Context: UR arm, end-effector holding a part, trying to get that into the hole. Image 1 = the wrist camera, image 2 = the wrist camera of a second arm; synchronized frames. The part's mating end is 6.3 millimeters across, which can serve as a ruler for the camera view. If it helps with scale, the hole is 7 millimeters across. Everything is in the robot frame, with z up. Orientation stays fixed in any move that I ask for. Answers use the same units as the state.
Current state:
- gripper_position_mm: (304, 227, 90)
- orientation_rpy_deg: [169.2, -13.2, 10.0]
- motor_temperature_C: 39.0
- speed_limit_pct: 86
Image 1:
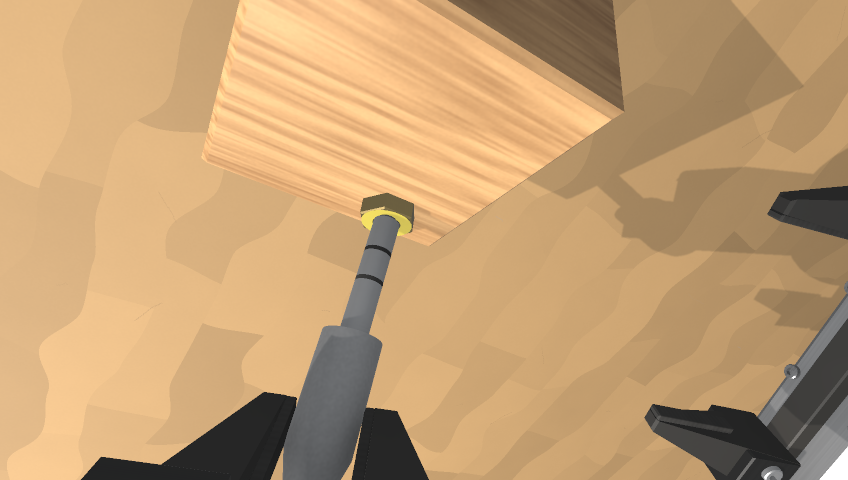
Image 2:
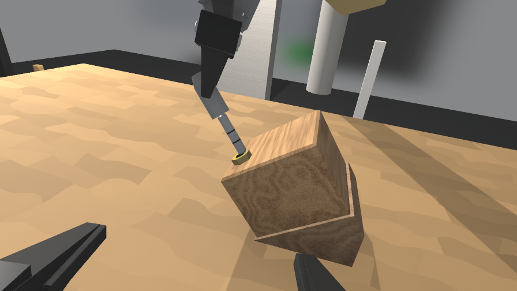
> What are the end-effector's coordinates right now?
(304, 227, 90)

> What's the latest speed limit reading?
86%

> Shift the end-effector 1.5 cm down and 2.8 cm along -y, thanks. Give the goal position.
(304, 199, 75)
